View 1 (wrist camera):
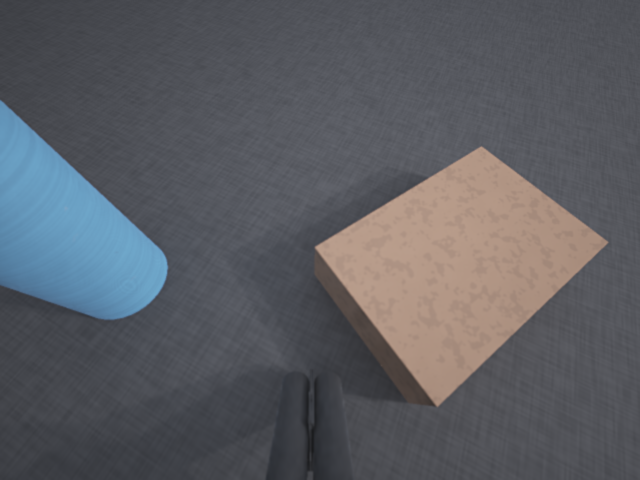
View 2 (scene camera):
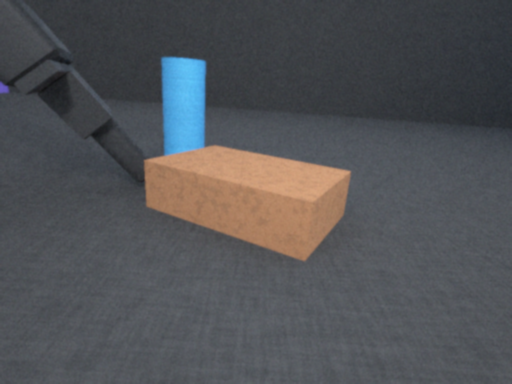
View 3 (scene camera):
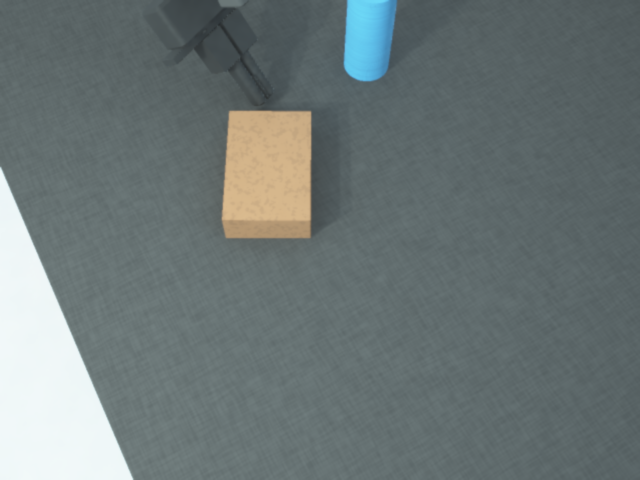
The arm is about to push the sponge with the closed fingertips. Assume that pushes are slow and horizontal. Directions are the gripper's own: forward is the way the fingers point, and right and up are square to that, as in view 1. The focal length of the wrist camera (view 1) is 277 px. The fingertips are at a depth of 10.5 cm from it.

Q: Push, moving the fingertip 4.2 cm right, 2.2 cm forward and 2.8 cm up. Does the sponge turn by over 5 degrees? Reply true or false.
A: false
